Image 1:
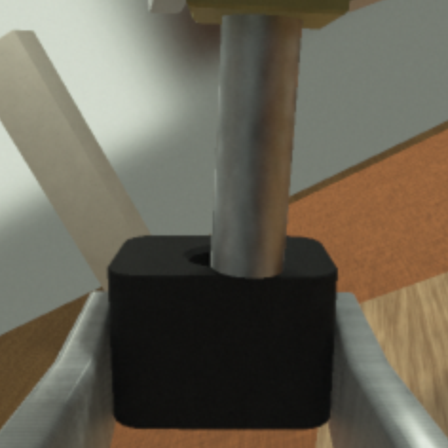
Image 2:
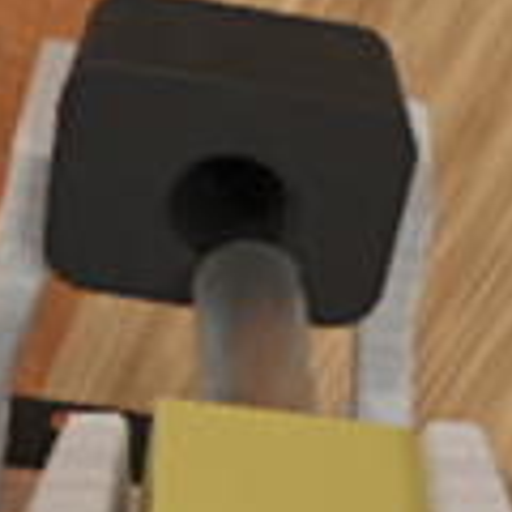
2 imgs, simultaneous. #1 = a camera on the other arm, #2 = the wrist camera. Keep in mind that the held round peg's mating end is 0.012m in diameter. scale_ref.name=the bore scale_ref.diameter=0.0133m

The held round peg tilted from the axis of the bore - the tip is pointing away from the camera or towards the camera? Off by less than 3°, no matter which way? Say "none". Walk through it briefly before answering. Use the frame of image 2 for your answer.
Tip at (247, 288)
30 mm back along its center line: (259, 451)
If it were straight, that would be at (245, 447)
The difference has a component of 3.6 px away from the camera
At about 8.89 px/mm, that's 3.6 / 8.89 = 0.4 mm
Its back end leans asin(0.4 / 30) = 1° that way, so its tip points towards the camera
=> none

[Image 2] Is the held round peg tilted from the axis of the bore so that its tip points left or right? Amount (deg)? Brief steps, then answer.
Tip at (247, 288)
30 mm back along its center line: (259, 451)
If it were straight, that would be at (245, 447)
The difference has a component of 13.9 px right
At about 10.91 px/mm, that's 13.9 / 10.91 = 1.3 mm
Its back end leans asin(1.3 / 30) = 2° that way, so its tip points left
=> left, 2°

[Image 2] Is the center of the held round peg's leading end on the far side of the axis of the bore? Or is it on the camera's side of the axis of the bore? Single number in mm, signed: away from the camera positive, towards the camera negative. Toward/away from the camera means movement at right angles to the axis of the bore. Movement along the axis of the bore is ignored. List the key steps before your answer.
Image 2: tip at (247, 288), bore at (230, 215)
Image 1: tip at (247, 266), bore at (226, 255)
Let g be the gap along the axis, d the offset away from image 2's camera, and s the offset to the right in image 2
s ≈ 2.2 mm
In image 2 it looks 8.0 mm out along the axis: 0.44 g + 0.9 d - 0.02 s = 8.0
In image 1 it looks -1.8 mm out along the axis: 0.96 g - 0.27 d + 0.04 s = -1.8
Solving: g = 0.5 mm, d = 8.7 mm
=> 8.7

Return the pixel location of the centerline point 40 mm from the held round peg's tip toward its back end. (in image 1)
(262, 7)

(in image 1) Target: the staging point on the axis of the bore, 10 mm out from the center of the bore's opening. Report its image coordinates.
(226, 199)

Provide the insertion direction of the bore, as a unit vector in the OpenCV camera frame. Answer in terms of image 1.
[-0.01, 0.97, 0.23]

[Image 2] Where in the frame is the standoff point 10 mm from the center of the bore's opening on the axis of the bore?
(228, 258)

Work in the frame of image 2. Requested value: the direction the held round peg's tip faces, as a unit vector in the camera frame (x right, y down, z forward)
[-0.04, -0.50, 0.86]

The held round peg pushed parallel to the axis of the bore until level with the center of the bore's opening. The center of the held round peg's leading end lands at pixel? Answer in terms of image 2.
(247, 286)

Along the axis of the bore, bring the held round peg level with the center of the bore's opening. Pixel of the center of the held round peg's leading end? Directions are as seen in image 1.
(247, 268)

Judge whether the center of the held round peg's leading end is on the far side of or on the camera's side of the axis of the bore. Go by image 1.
camera's side

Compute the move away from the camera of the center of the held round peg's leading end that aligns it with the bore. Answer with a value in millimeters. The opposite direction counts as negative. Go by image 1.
8.3
